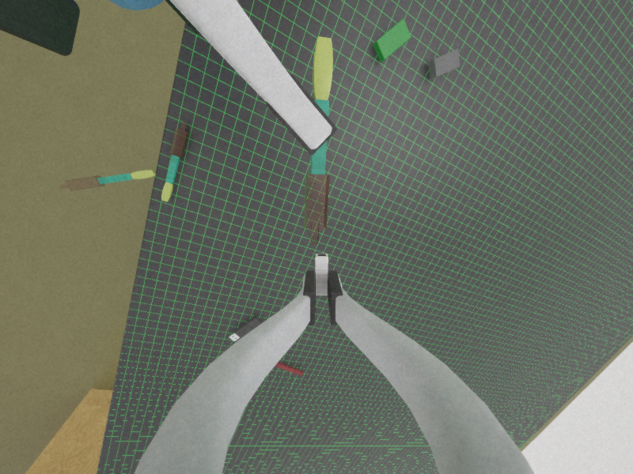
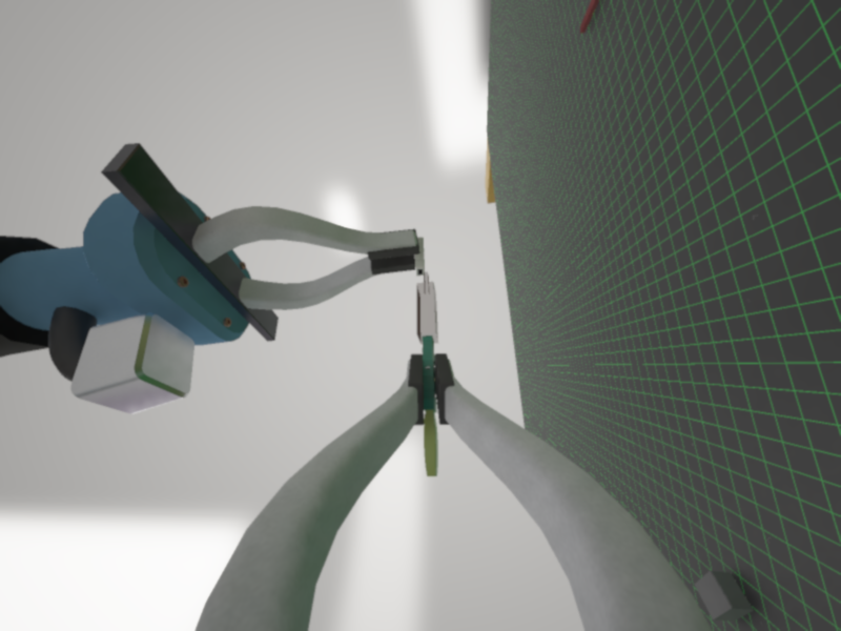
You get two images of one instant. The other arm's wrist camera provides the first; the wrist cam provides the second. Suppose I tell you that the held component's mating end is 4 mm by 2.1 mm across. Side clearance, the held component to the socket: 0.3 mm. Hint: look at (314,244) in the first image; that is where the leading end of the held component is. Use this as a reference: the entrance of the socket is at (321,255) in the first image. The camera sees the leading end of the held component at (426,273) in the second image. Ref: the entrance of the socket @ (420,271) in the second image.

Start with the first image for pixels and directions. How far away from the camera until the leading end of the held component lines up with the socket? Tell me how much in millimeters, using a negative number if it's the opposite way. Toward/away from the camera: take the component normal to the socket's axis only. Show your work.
The first image: tip at (314,244), socket at (321,255)
The second image: tip at (426,273), socket at (420,271)
Let g be the gap along the axis, d the offset away from the first image's camera, and s the offset to the right in the first image
s ≈ -4.1 mm
In the first image it looks 5.9 mm out along the axis: 0.92 g + 0.39 d + 0.01 s = 5.9
In the second image it looks 3.1 mm across the axis (right is positive): 1.0 d - 0.02 s = 3.1
Solving: g = 5.2 mm, d = 3.0 mm
=> -3.0

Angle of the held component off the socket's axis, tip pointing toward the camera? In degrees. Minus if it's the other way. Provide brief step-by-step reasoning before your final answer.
If it were straight, the held component would be seen about 70° from end-on
It's seen about 69° from end-on
Its rear end leans 70 - 69 = 1° toward the camera, so its tip points away from the camera
=> -1

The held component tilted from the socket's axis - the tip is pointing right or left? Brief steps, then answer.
Tip at (314,244)
50 mm back along its center line: (318,145)
If it were straight, that would be at (313,145)
The difference has a component of 5.1 px right
At about 2.11 px/mm, that's 5.1 / 2.11 = 2.4 mm
Its rear end leans asin(2.4 / 50) = 3° that way, so its tip points left
=> left

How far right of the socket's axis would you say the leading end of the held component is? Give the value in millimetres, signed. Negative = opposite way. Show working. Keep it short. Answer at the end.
Tip at (314,244), socket at (321,255)
Gap along the axis ≈ 5.1 mm
Pushed straight in, it lands at (314,252)
Its miss has a component of 7.4 px left
Scale that way ≈ 1.81 px/mm
Offset = 7.4 / 1.81 = 4.1 mm
=> -4.1
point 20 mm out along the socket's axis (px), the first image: (321,219)
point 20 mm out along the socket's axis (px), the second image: (421,302)
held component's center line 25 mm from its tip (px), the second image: (427,315)
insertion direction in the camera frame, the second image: [-0.03, -0.83, 0.55]
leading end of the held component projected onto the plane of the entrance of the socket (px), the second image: (425,266)
